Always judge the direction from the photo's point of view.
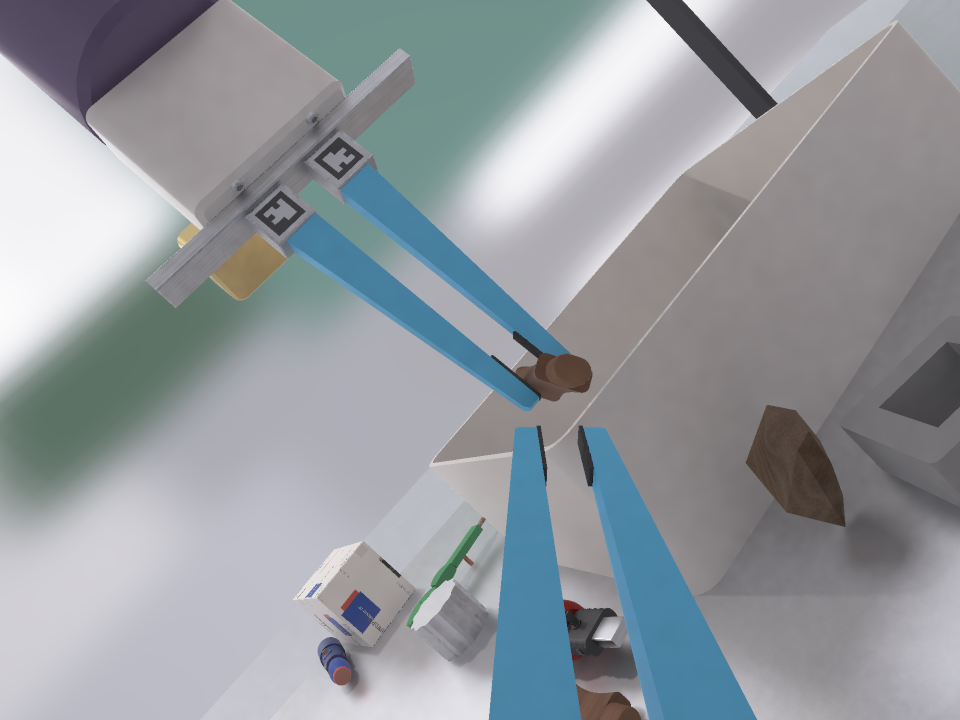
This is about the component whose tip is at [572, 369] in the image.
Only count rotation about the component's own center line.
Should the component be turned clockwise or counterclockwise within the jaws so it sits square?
clockwise
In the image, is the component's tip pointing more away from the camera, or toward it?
toward
